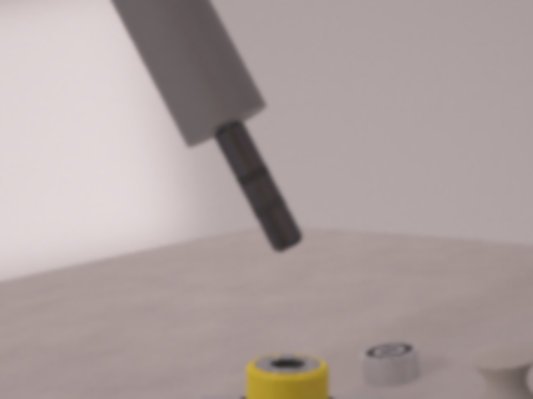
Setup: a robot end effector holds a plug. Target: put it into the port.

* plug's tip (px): [290, 247]
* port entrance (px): [287, 364]
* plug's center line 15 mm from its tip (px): [222, 118]
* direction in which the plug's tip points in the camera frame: [0.46, 0.88, 0.14]
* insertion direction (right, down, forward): [0.00, 0.98, 0.21]
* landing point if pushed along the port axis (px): [290, 360]
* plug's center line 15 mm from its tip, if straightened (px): [290, 100]
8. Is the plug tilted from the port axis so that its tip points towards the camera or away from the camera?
towards
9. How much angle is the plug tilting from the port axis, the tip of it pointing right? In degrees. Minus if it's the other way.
+27
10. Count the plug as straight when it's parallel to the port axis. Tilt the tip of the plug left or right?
Left
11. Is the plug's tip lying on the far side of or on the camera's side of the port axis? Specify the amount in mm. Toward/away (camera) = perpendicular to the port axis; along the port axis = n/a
1.3 mm to the far side
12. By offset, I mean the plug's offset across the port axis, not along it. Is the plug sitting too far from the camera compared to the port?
Yes
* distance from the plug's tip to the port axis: 1.4 mm
